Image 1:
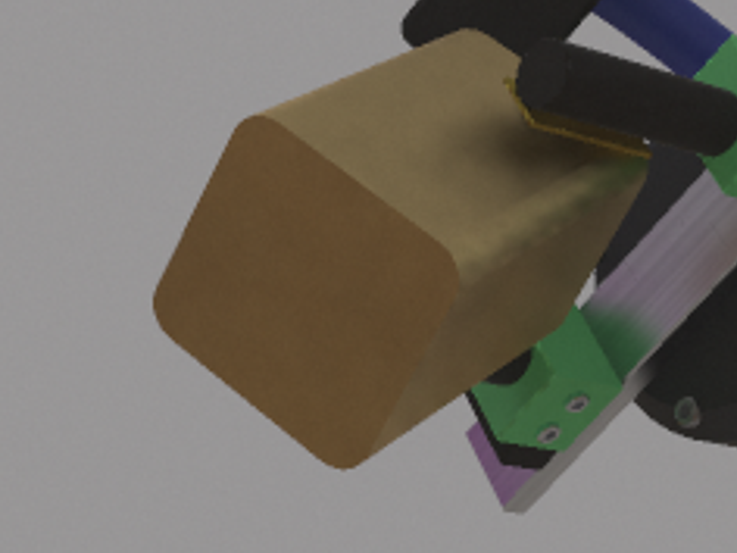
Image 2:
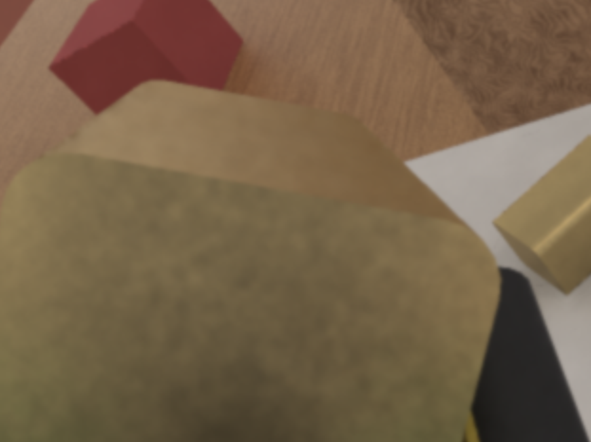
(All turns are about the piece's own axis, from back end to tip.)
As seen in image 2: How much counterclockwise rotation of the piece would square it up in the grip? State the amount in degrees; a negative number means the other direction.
10.2
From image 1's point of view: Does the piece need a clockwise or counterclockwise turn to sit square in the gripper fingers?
clockwise
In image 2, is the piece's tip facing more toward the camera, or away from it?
away
